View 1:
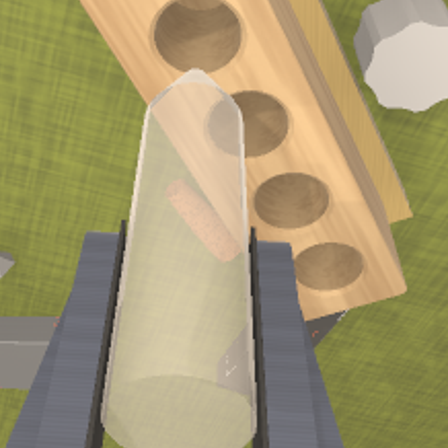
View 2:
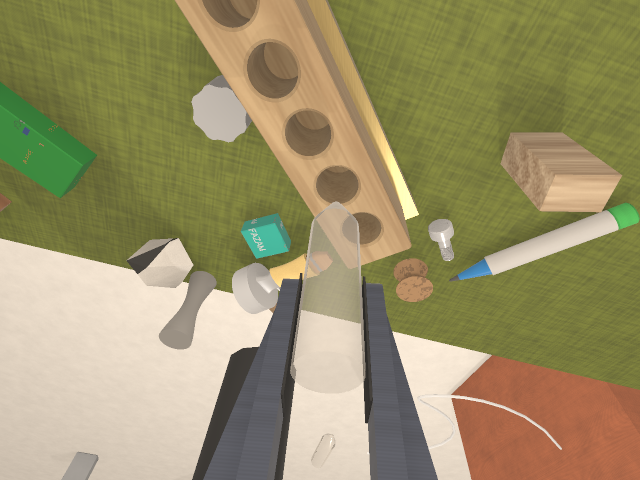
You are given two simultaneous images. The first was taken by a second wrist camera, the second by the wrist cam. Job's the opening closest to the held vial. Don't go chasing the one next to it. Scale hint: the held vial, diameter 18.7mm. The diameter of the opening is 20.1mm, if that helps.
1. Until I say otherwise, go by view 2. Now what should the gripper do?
It's lined up and straight, so guide it straight in.

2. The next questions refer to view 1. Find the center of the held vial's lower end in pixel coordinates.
(195, 78)

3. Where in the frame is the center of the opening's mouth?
(197, 39)

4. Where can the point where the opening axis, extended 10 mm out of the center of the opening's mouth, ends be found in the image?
(196, 61)

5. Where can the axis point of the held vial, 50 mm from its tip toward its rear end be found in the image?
(187, 249)

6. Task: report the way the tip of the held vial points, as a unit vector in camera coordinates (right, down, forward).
[0.07, -0.61, 0.79]

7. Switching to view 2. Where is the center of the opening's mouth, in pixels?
(337, 187)

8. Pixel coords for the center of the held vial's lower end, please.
(336, 206)

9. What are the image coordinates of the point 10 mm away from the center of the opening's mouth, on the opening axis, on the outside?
(336, 197)

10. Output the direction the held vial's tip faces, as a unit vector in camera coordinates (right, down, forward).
[0.07, -0.61, 0.79]

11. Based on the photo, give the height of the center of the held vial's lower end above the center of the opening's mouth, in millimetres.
17 mm

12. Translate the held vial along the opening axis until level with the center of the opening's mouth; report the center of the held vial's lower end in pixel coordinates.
(337, 187)

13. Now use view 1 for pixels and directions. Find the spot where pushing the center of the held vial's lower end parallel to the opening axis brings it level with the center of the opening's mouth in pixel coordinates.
(197, 39)

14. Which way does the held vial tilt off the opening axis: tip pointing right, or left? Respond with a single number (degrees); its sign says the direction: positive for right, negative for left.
0.0
